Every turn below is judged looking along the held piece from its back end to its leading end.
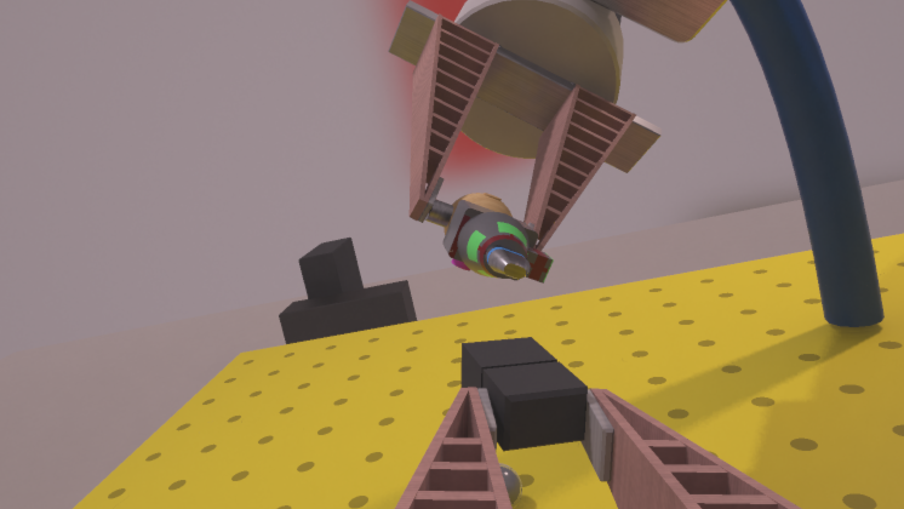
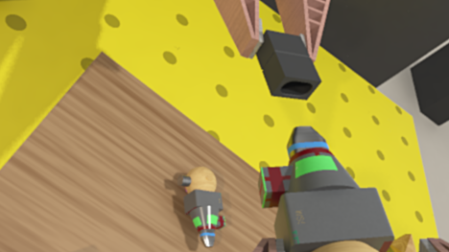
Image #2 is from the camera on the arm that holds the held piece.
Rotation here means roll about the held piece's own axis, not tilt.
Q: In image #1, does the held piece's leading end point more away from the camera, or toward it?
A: Toward

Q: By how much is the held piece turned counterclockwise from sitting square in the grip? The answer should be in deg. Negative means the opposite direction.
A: -6
